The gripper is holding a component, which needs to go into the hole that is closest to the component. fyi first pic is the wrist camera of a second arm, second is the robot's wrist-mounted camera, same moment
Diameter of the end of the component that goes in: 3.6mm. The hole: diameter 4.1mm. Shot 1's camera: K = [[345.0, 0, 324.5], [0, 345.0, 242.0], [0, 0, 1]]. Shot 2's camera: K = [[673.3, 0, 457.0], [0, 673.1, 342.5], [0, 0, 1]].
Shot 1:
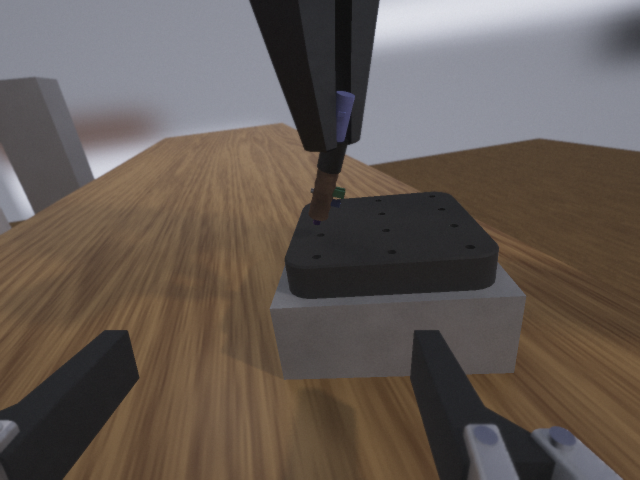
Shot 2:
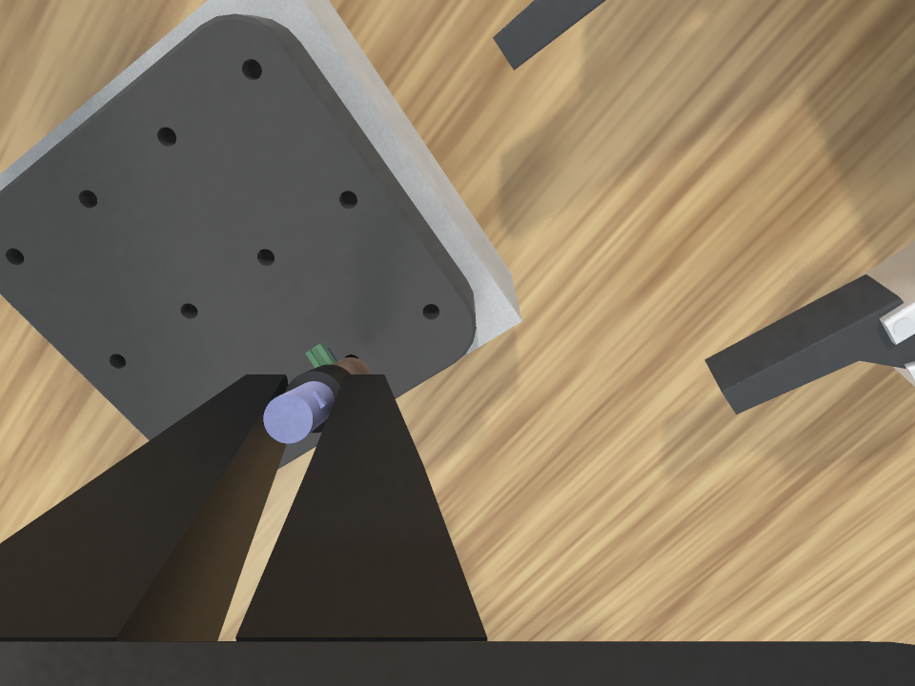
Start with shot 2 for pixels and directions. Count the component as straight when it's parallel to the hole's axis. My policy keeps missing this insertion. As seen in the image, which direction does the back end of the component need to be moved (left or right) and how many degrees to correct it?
Right, 7 degrees

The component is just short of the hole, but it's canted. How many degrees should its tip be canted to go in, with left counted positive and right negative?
+7°

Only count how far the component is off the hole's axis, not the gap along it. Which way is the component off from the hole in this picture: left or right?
right

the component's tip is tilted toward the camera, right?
no

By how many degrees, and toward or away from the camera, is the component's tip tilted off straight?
20 degrees, away from the camera.
